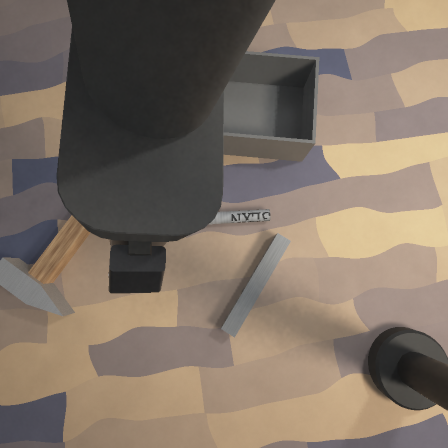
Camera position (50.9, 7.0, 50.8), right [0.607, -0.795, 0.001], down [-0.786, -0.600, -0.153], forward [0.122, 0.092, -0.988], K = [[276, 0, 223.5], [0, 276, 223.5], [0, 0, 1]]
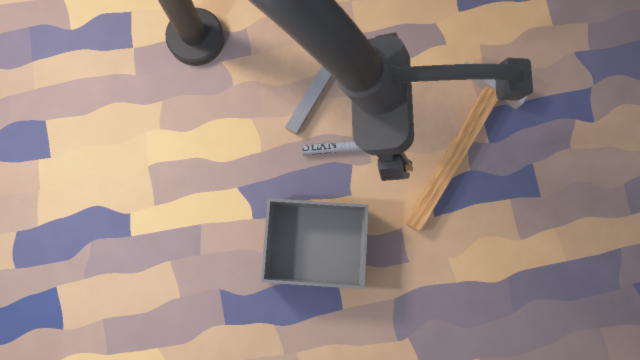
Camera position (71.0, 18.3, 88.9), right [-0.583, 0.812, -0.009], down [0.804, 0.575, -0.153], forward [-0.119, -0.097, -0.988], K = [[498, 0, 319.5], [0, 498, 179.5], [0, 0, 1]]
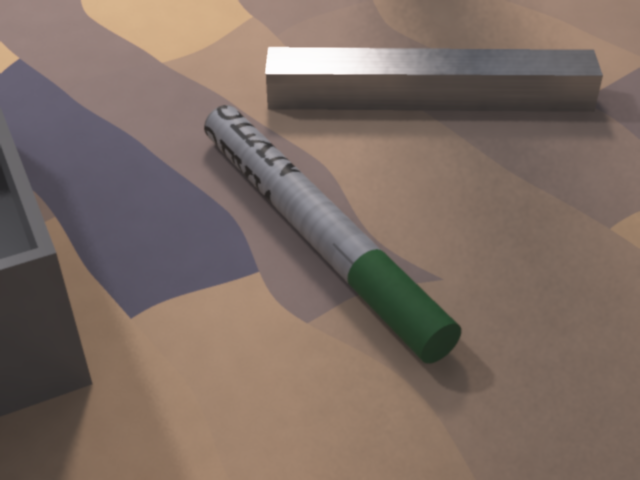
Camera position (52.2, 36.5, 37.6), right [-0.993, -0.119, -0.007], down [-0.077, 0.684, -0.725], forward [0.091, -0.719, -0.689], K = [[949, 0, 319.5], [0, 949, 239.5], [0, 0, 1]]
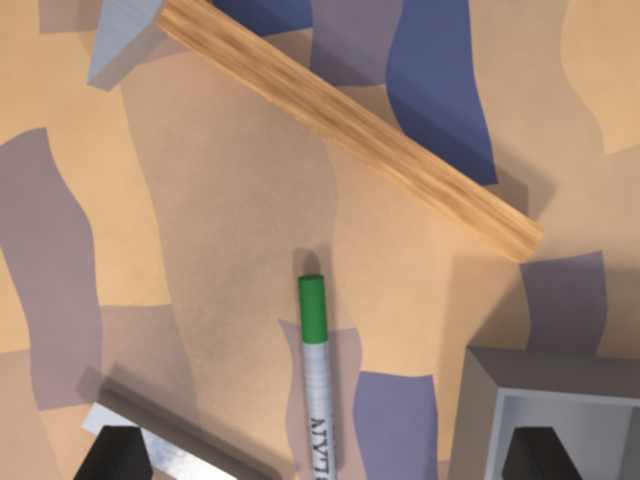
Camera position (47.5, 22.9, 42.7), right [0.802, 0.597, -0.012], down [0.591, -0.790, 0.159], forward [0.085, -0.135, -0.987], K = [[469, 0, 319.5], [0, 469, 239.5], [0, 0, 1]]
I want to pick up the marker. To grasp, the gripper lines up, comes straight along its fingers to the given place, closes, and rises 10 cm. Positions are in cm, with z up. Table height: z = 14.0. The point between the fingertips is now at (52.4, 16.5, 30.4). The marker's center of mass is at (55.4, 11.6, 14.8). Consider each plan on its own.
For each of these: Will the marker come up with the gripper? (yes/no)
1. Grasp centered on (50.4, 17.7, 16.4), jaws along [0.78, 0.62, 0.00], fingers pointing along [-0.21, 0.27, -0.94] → no
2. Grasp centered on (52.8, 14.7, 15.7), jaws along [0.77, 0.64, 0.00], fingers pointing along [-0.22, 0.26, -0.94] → no
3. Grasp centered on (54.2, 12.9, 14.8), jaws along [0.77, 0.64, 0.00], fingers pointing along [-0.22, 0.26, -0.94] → yes
